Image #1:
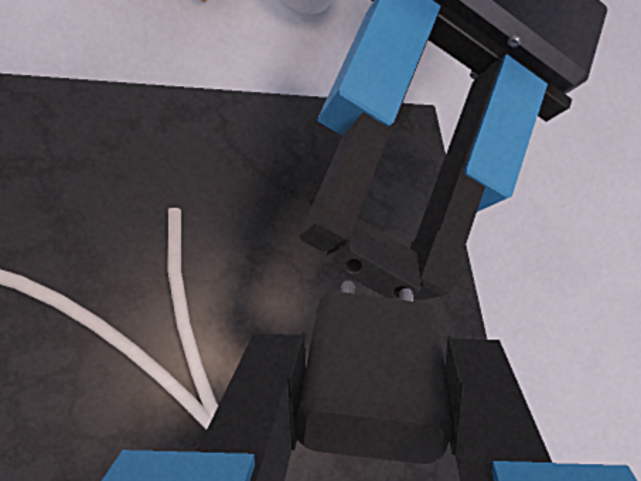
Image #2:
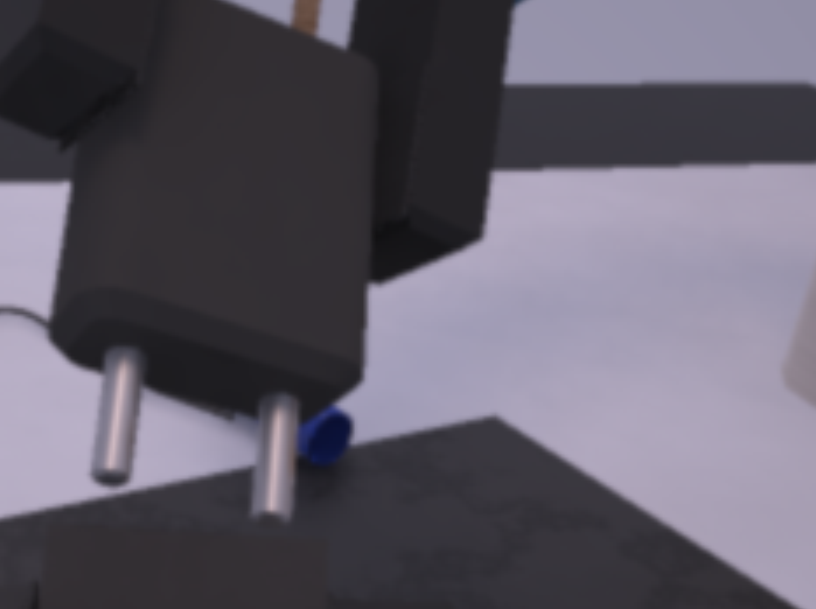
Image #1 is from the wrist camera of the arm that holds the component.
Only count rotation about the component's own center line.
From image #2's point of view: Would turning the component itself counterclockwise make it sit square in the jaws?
No
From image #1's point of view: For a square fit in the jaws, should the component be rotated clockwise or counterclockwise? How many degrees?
Counterclockwise, 7.4°
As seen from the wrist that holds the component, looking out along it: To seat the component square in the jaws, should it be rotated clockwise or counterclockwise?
Counterclockwise
